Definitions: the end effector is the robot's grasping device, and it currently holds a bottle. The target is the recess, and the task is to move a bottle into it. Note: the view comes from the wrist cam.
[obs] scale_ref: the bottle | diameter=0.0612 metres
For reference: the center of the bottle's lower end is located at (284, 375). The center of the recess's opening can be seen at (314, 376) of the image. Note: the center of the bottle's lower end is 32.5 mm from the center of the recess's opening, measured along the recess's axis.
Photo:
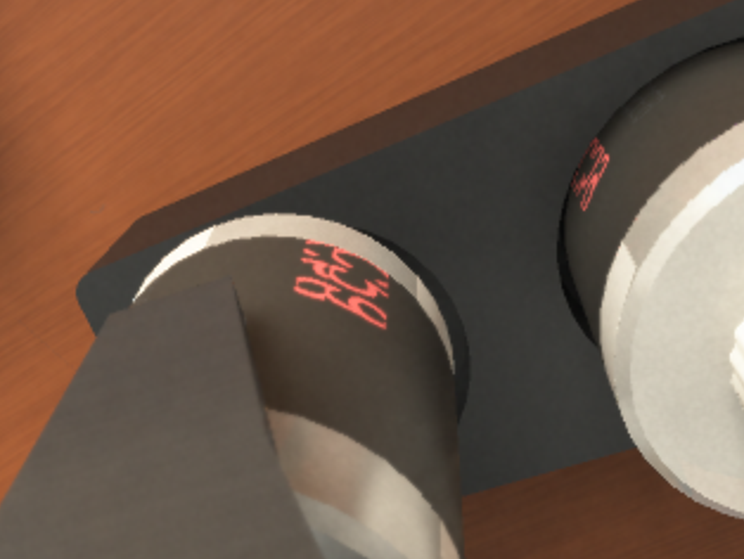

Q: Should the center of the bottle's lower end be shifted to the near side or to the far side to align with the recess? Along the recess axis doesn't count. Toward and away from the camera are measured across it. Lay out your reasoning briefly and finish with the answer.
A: Leading end at (284, 375), recess at (314, 376)
Gap along the axis ≈ 32.5 mm
Pushed straight in, it lands at (303, 315)
Its miss has a component of 55.8 px to the near side
Scale that way ≈ 4.4 px/mm
Offset = 55.8 / 4.4 = 12.7 mm
Final answer: Far side

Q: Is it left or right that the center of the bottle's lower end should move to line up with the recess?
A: Right

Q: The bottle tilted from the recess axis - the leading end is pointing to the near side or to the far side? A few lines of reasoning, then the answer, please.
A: If it were straight, the bottle would be seen about 24° from end-on
It's seen about 27° from end-on
Its tail end leans 27 - 24 = 3° to the far side, so its leading end points to the near side
Final answer: Near side
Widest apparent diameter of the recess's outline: 304 px
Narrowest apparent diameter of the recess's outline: 282 px
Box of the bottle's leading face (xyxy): [134, 222, 441, 502]
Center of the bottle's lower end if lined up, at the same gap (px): (296, 442)
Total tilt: 4°
